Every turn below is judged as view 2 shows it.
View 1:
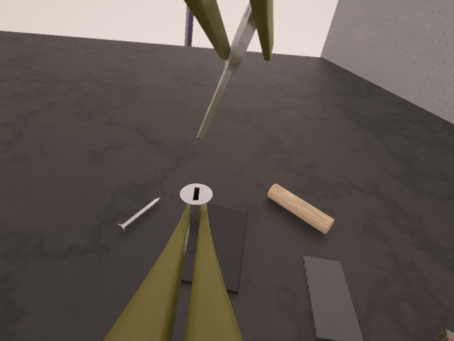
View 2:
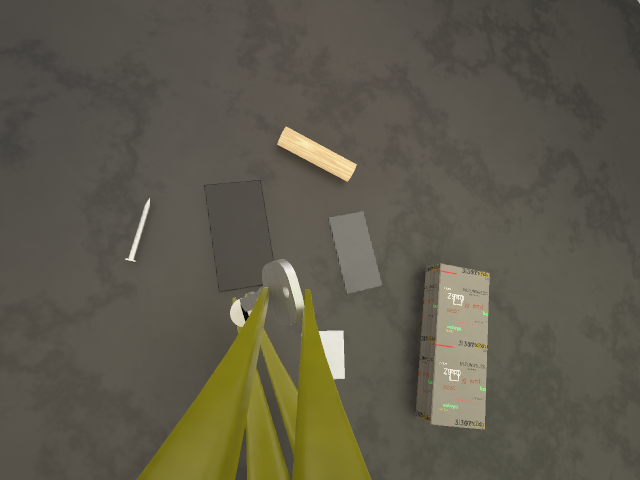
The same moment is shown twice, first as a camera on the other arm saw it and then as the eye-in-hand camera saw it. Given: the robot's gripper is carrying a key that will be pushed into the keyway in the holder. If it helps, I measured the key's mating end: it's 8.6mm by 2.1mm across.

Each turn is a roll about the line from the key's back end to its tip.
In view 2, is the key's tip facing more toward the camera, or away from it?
away
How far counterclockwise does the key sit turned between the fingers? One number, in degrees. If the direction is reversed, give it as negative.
+21.3
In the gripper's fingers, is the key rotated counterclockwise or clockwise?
counterclockwise
